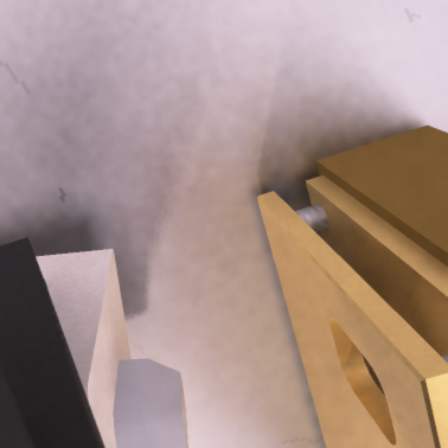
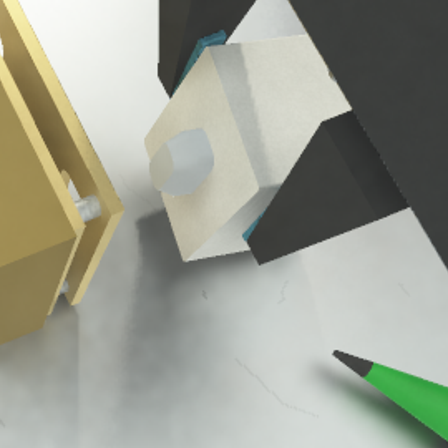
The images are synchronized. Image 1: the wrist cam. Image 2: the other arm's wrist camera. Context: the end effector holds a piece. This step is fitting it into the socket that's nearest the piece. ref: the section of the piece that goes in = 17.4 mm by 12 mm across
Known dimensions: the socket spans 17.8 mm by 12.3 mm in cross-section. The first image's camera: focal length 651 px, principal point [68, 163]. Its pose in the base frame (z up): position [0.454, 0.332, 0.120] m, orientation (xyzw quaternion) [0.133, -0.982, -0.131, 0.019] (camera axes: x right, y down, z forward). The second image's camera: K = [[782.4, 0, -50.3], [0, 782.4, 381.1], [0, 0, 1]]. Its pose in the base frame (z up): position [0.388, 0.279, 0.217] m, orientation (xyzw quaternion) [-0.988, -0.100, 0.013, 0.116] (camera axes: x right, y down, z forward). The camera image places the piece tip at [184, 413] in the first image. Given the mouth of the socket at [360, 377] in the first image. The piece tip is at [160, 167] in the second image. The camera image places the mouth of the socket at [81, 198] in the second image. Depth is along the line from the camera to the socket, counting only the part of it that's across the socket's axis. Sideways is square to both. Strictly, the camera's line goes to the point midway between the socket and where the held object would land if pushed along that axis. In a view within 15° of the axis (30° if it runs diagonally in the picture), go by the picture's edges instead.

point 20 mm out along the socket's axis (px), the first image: [220, 418]
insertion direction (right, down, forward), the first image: [0.95, -0.31, -0.08]
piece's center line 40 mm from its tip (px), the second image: [297, 146]
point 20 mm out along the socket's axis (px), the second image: [154, 169]
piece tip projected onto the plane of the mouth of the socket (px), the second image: [73, 201]
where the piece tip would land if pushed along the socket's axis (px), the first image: [344, 366]
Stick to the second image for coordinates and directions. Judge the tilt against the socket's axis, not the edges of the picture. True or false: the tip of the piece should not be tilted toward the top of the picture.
True
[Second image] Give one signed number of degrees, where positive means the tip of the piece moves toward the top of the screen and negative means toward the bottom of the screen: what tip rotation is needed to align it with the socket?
-11
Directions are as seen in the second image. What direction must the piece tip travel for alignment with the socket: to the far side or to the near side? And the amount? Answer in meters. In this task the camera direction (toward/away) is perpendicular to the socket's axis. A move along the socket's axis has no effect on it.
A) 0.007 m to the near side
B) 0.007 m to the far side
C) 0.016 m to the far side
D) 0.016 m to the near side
A
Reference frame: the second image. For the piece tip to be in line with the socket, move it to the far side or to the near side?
near side
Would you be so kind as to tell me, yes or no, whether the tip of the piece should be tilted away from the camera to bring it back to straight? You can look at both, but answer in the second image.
Yes
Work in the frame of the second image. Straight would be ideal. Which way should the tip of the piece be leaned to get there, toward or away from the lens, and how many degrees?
Away from the lens, 4°
